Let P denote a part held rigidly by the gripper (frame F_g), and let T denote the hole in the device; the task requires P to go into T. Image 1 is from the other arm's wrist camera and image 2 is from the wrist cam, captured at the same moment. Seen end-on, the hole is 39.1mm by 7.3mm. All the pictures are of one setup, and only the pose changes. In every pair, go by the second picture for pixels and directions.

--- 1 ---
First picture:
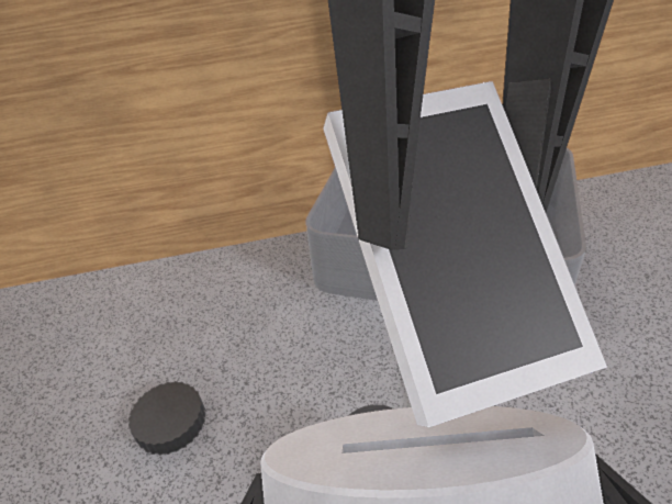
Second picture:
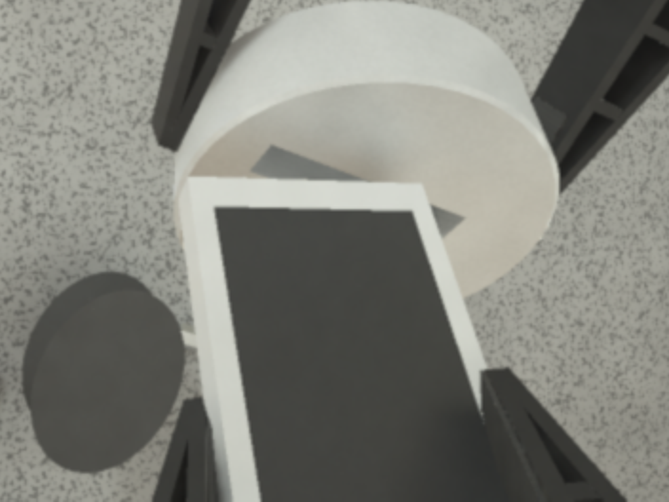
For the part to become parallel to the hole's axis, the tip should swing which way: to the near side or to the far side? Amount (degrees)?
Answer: Far side, 10 degrees

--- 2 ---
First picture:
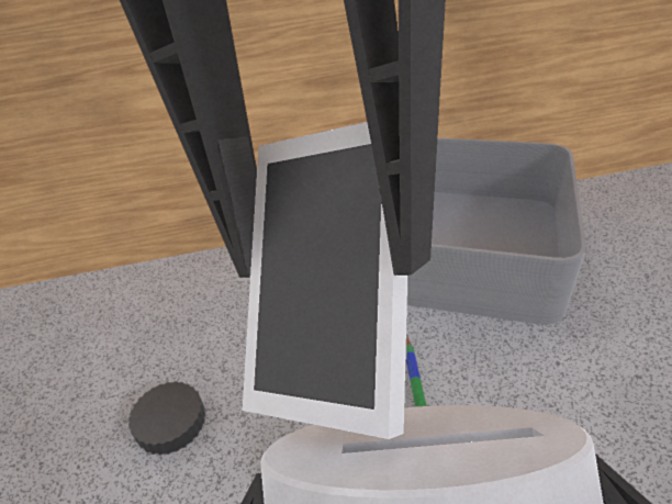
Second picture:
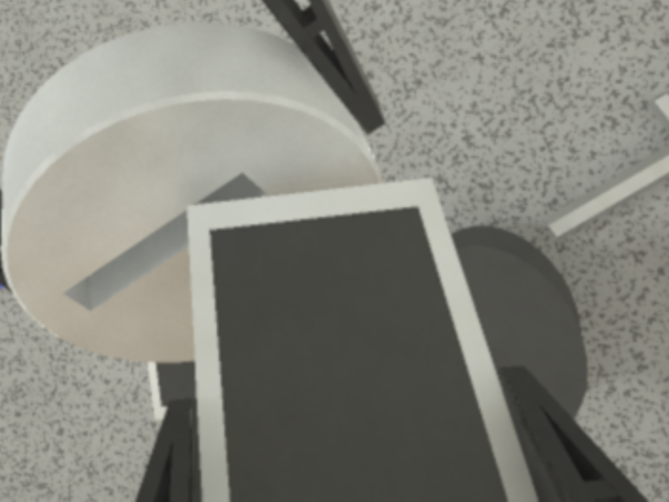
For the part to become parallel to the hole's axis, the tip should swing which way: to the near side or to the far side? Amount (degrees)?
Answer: Far side, 4 degrees
